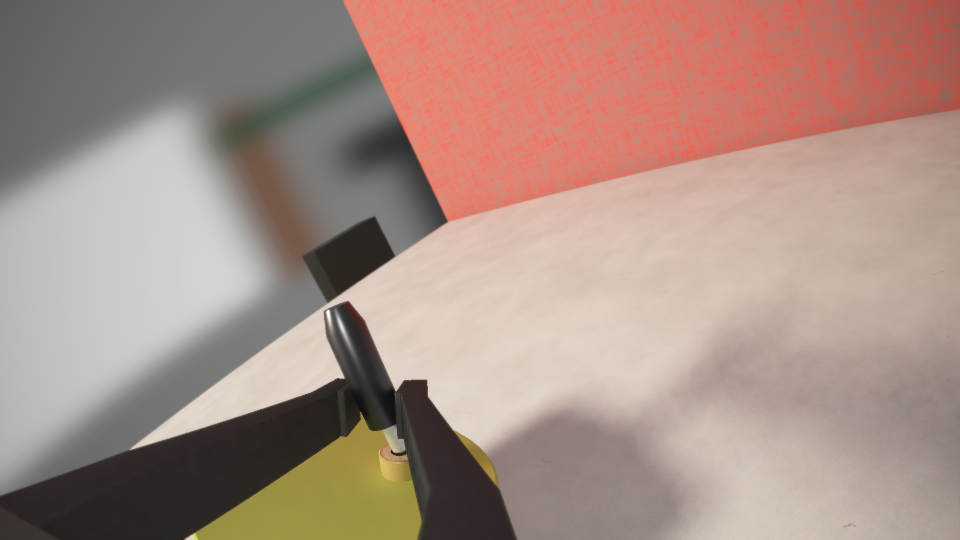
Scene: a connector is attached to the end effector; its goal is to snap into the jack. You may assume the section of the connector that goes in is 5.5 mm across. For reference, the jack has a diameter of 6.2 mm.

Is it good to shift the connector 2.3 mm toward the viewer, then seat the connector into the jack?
No. That move goes the wrong way. Tilt the connector's rear end 18° to the right and 5° toward the viewer, pivoting on its leading end. Shift the connector 2.3 mm away from the viewer. Then guide it straight in.
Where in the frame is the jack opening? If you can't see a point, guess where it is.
(400, 451)
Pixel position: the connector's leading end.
(401, 449)
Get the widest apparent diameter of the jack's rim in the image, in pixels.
20
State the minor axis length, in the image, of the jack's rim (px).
10
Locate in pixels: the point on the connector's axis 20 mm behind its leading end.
(375, 394)
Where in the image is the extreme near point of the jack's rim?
(400, 456)
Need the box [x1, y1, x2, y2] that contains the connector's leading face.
[396, 446, 407, 453]
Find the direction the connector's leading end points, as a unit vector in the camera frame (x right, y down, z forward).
[0.35, 0.93, 0.13]
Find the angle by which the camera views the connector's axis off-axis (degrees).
65
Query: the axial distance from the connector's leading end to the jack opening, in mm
1.9
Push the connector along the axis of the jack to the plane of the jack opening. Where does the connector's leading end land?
(402, 454)
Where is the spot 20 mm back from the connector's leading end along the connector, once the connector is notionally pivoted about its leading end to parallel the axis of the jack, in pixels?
(395, 391)
